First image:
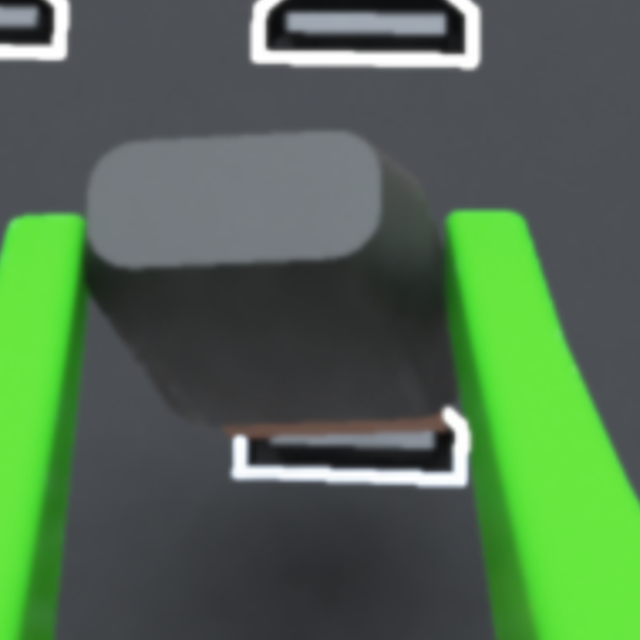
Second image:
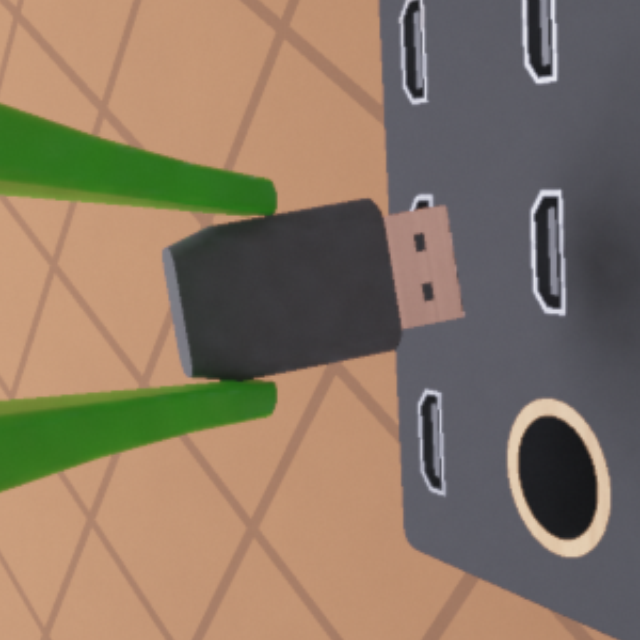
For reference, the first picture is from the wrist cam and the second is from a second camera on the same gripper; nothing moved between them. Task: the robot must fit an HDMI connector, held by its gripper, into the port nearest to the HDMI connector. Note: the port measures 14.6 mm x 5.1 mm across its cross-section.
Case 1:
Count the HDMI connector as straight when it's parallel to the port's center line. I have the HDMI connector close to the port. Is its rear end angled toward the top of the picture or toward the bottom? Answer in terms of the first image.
Top
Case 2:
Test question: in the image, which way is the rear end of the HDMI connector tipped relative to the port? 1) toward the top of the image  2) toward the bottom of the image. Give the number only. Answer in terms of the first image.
1
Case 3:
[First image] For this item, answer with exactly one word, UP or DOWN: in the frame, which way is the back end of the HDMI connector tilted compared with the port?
UP
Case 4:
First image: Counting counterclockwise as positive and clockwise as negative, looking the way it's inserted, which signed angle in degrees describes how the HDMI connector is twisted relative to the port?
3°
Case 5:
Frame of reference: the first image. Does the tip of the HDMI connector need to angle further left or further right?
Further left
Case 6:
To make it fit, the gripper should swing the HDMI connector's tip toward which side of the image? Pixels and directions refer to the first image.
Left
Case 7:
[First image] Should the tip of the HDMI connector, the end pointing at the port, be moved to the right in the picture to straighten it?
No
